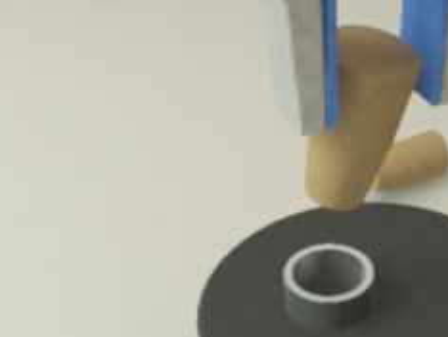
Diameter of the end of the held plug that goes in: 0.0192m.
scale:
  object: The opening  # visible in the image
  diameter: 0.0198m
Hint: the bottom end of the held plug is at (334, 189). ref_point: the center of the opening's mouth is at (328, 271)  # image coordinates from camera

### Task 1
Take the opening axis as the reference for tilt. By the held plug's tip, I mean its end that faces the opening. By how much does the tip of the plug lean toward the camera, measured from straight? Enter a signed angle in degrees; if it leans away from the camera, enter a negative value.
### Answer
-5°
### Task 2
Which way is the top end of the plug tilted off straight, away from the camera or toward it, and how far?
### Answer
Toward the camera, 5 degrees
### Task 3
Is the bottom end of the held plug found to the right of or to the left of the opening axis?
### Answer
right
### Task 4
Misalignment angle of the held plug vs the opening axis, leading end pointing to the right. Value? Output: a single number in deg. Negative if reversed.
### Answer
-13
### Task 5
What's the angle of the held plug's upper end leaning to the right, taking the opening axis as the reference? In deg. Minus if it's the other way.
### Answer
13
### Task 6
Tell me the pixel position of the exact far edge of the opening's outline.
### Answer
(328, 248)
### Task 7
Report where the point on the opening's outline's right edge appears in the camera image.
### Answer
(365, 271)
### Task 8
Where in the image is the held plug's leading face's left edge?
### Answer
(304, 184)
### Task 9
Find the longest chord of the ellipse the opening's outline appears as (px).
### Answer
74
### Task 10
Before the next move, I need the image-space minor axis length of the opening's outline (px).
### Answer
48
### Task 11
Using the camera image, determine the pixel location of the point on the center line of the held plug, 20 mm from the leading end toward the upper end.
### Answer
(355, 115)
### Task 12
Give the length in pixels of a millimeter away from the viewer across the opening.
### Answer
2.4
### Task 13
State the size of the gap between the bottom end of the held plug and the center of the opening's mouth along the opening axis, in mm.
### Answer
25
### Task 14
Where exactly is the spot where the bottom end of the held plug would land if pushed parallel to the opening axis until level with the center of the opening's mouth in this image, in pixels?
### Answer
(335, 273)
